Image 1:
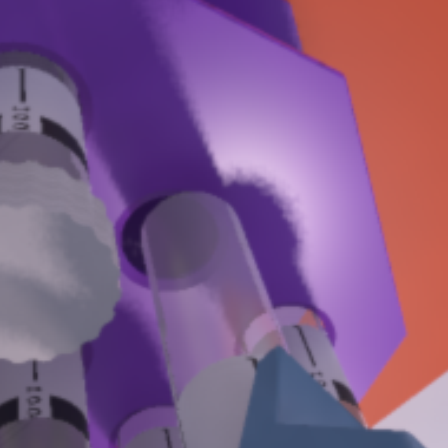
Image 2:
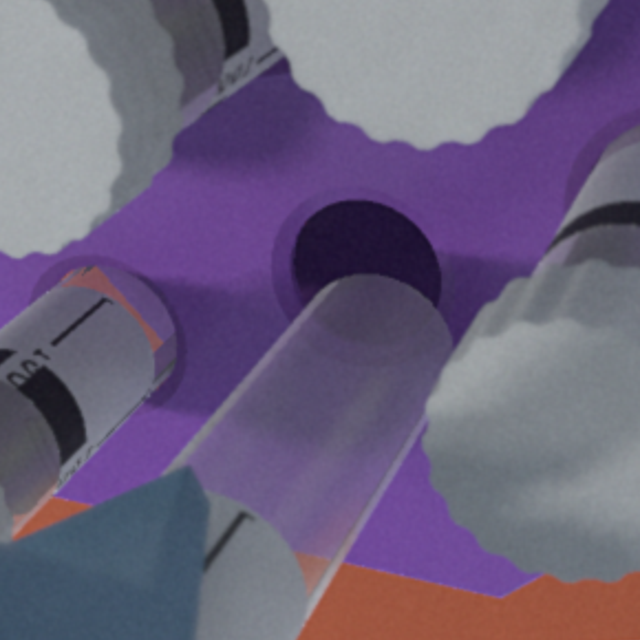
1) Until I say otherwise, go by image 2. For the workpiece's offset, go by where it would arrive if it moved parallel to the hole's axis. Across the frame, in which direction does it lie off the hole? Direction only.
right
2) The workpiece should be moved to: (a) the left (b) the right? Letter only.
a
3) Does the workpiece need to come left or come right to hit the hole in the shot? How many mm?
Left, 4.6 mm
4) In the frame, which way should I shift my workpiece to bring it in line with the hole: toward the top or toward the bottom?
top
